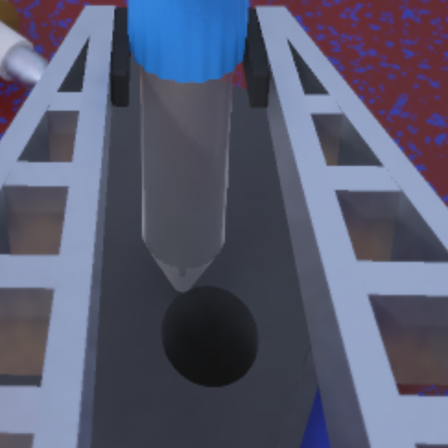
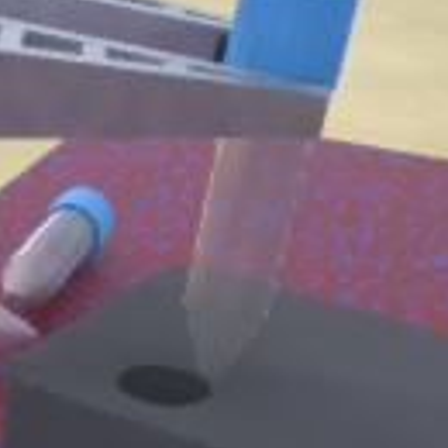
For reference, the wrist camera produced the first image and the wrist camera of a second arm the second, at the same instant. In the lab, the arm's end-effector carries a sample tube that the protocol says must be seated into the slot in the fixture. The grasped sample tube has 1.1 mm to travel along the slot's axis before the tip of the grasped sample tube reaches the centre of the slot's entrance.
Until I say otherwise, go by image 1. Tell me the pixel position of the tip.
[182, 282]
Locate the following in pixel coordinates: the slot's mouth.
[209, 333]
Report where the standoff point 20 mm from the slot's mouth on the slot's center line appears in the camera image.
[210, 253]
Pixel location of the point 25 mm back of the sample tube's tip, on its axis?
[184, 175]
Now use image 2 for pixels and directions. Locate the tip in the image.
[210, 373]
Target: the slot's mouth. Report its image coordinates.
[163, 385]
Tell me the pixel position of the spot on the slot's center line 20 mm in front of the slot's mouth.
[180, 274]
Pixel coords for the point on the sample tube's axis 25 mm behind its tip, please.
[242, 236]
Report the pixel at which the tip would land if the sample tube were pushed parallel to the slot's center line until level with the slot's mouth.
[209, 379]
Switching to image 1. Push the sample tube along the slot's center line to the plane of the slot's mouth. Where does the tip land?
[182, 286]
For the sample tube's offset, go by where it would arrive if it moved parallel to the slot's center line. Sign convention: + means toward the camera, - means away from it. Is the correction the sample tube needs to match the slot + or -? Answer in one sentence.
The correction is +.
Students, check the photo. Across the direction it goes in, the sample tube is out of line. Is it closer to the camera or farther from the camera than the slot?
Farther
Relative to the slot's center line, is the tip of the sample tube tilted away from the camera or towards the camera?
Towards
